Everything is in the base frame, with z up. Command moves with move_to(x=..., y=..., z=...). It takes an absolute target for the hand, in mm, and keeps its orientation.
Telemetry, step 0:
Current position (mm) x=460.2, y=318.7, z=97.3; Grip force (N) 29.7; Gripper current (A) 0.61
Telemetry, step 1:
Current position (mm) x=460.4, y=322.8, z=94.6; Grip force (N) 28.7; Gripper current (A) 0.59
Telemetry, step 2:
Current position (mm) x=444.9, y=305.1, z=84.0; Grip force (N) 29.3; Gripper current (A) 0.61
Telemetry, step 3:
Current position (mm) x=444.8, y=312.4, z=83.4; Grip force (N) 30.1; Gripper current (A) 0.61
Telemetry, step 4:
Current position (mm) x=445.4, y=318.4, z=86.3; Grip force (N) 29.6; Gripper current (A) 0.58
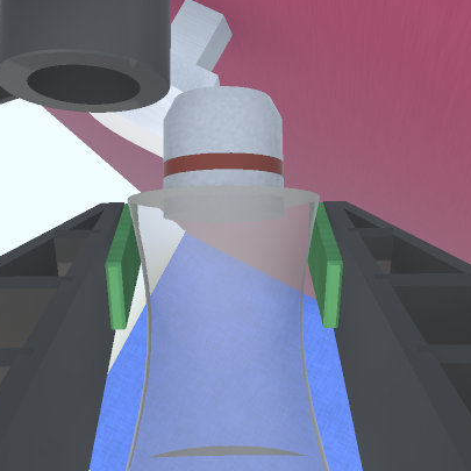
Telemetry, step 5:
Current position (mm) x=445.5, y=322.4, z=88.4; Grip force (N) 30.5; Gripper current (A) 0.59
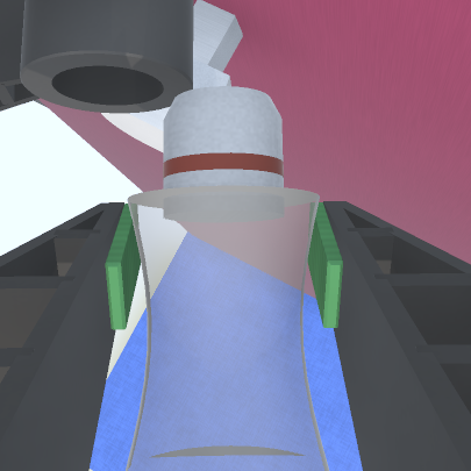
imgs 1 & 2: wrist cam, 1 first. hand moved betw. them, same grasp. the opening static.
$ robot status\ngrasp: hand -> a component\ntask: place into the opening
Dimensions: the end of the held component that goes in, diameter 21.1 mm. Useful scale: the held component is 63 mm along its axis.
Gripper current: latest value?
0.59 A

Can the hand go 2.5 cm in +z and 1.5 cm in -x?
move_to(x=430.5, y=322.4, z=113.4)
